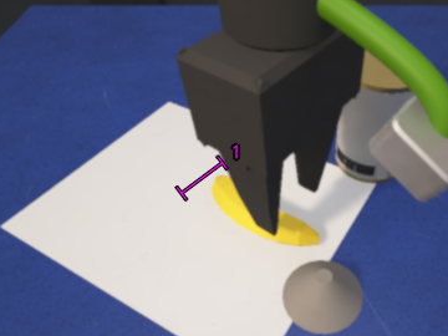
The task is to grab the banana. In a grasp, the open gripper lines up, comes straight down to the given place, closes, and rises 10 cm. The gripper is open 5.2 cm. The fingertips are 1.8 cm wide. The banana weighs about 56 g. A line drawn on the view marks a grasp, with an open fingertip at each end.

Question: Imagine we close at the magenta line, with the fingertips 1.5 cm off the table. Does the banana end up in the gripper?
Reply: No
